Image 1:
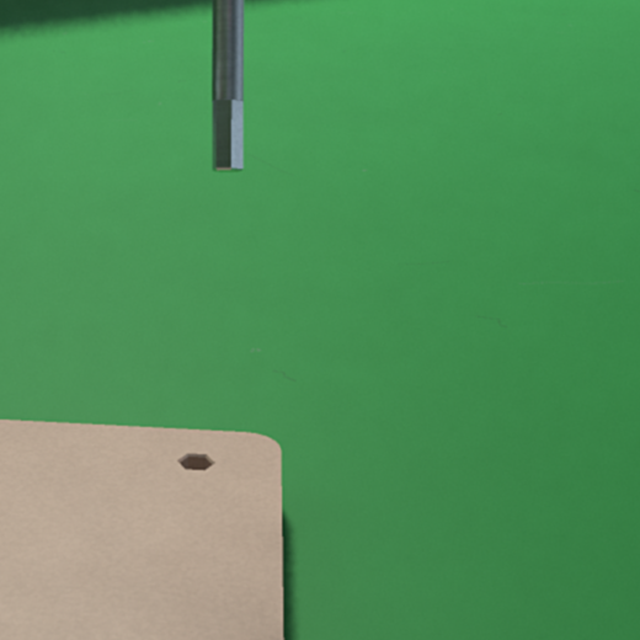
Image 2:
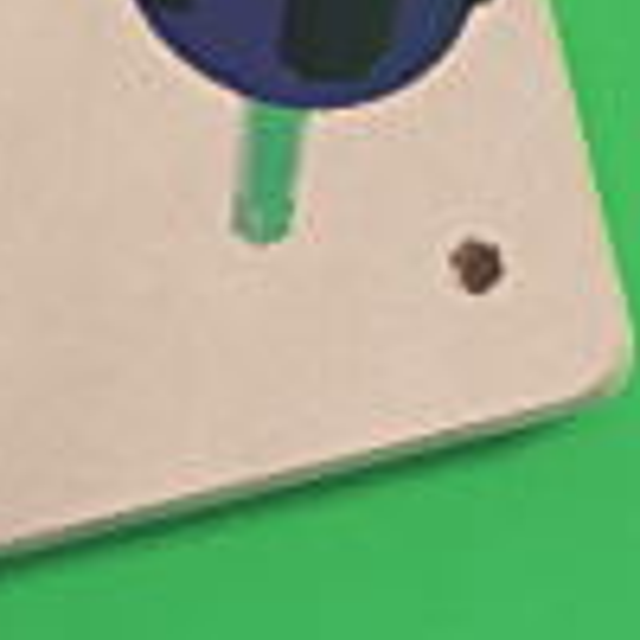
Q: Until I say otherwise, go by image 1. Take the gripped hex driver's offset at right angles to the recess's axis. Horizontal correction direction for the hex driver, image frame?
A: left

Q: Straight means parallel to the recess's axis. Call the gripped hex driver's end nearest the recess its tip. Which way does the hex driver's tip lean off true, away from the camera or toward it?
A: Toward

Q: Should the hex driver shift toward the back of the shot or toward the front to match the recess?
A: Toward the back

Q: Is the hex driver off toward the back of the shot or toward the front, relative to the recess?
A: Toward the front
